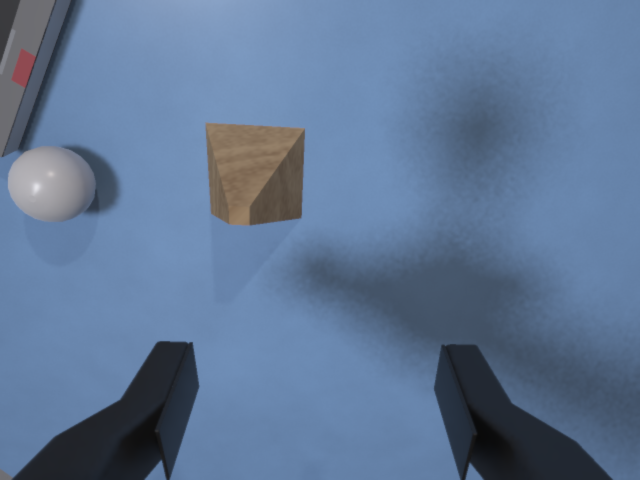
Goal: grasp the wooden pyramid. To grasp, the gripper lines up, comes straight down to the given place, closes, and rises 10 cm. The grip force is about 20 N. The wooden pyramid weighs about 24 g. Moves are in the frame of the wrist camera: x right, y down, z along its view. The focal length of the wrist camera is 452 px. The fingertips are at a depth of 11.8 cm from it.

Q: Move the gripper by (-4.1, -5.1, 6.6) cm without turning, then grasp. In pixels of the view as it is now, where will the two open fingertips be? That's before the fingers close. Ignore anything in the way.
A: (139, 193) and (294, 195)

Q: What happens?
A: It's held firmly, and lifts cleanly.
